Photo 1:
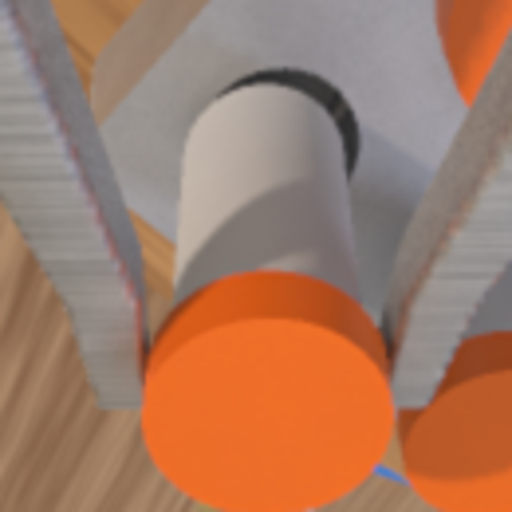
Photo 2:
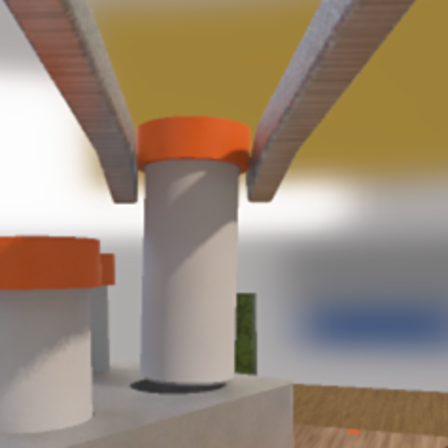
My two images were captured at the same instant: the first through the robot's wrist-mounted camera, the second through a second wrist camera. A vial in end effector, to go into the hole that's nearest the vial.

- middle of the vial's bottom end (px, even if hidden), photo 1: [263, 161]
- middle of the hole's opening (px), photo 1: [278, 149]
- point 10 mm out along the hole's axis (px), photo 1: [282, 178]
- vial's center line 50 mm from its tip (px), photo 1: [265, 333]
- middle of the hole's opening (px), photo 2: [177, 384]
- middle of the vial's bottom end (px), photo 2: [186, 377]
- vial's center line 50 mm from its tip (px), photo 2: [191, 203]
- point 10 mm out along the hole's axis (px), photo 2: [177, 349]
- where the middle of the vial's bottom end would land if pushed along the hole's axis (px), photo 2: [186, 383]
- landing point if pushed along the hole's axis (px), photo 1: [263, 156]

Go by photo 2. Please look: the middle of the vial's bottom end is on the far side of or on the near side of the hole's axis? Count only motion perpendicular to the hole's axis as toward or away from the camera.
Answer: far side

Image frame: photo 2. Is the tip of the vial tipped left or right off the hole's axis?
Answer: left

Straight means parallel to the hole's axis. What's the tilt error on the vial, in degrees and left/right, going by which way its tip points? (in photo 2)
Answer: 3° left

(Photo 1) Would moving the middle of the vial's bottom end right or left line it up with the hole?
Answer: right

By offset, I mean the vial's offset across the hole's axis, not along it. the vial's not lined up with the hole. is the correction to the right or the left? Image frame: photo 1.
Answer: to the right
